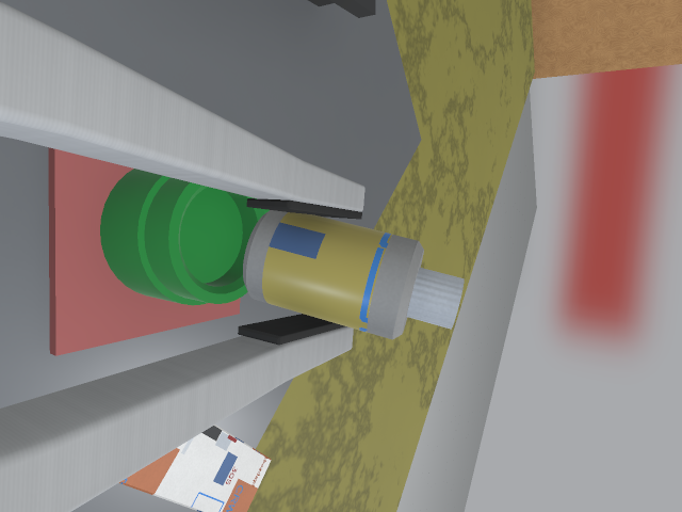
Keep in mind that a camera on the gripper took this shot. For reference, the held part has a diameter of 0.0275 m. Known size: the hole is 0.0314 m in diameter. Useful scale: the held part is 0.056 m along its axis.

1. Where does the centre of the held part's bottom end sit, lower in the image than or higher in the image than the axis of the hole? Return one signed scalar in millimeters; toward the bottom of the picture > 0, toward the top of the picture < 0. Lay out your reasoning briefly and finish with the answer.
Leading end at (262, 251), hole at (227, 236)
Gap along the axis ≈ 14.6 mm
Pushed straight in, it lands at (226, 247)
Its miss has a component of 10.7 px toward the bottom of the picture
Scale that way ≈ 3.28 px/mm
Offset = 10.7 / 3.28 = 3.3 mm
=> 3.3
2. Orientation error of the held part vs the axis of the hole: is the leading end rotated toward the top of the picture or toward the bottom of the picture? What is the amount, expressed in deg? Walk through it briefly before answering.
Leading end at (262, 251)
50 mm back along its center line: (433, 297)
If it were straight, that would be at (426, 271)
The difference has a component of 28.0 px toward the bottom of the picture
At about 4.02 px/mm, that's 28.0 / 4.02 = 7.0 mm
Its tail end leans asin(7.0 / 50) = 8° that way, so its leading end points toward the top of the picture
=> 8° up
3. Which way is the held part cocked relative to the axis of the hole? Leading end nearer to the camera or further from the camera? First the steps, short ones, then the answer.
If it were straight, the held part would be seen about 48° from end-on
It's seen about 68° from end-on
Its tail end leans 68 - 48 = 20° further from the camera, so its leading end points nearer to the camera
=> Nearer
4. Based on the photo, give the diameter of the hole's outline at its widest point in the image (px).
103
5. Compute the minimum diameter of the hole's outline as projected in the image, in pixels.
78
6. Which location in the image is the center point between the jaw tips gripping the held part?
(339, 266)
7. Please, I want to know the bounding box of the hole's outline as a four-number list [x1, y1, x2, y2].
[185, 184, 263, 287]
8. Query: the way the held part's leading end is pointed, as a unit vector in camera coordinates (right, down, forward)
[-0.95, -0.25, 0.18]
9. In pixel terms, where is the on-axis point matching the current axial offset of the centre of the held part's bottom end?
(263, 240)
